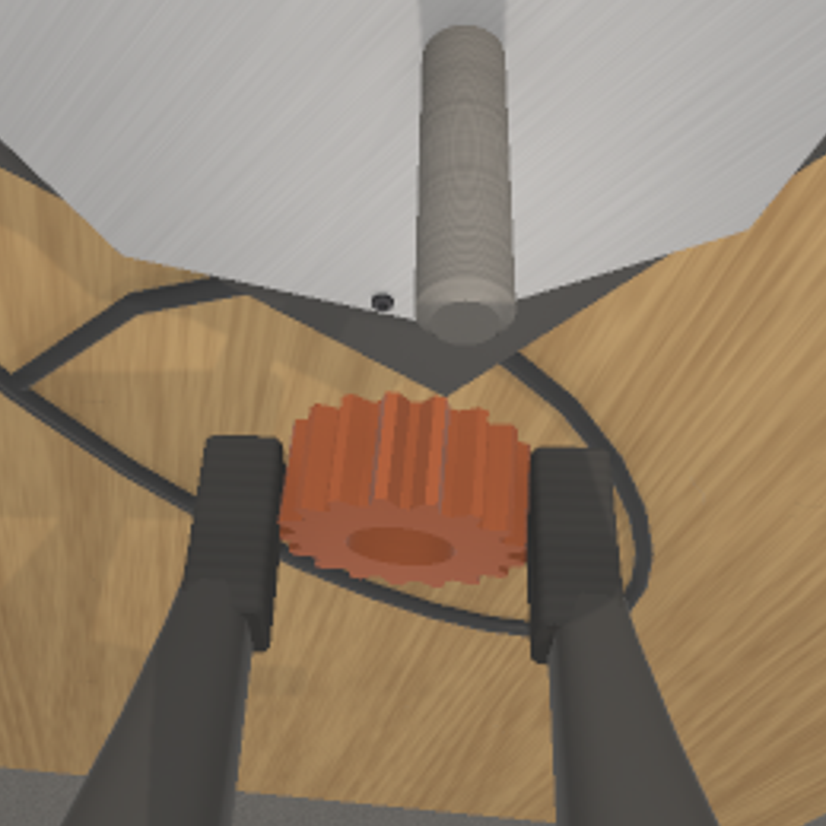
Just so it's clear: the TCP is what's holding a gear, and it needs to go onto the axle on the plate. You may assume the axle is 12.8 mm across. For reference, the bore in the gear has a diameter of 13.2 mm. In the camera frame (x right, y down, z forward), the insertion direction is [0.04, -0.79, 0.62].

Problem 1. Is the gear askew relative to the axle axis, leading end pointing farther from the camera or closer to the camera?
closer
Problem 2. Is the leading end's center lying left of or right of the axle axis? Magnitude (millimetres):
left, 6.6 mm
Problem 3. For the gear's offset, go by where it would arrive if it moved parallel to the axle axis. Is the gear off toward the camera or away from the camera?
away from the camera
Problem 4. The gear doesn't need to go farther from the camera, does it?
No, it doesn't.
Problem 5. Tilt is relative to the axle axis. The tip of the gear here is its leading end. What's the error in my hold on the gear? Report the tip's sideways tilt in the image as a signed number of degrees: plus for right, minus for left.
4°
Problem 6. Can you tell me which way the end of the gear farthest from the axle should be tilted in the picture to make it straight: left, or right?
Right
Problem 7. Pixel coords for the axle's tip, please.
(465, 323)
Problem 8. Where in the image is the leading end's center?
(410, 447)
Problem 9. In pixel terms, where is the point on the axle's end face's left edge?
(429, 323)
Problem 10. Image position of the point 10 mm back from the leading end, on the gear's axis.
(402, 522)
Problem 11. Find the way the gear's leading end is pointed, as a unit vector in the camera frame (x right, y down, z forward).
[0.10, -0.86, 0.49]
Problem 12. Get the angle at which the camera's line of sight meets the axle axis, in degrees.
51°
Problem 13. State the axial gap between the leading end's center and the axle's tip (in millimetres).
12.0 mm
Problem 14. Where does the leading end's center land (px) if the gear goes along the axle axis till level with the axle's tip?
(412, 370)
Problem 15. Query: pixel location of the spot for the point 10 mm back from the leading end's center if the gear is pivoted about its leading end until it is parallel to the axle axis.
(408, 517)
